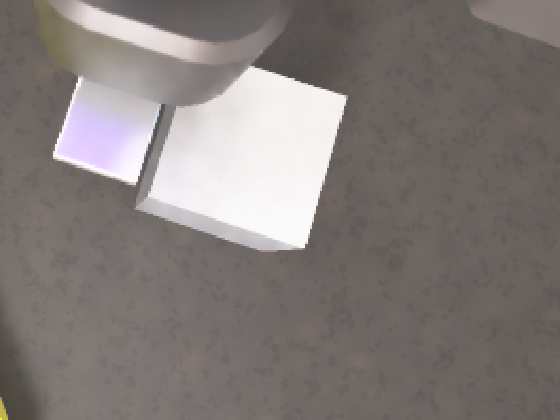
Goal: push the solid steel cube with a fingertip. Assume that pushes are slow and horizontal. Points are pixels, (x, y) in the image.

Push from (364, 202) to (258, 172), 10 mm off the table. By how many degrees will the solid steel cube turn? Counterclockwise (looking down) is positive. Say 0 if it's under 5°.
0
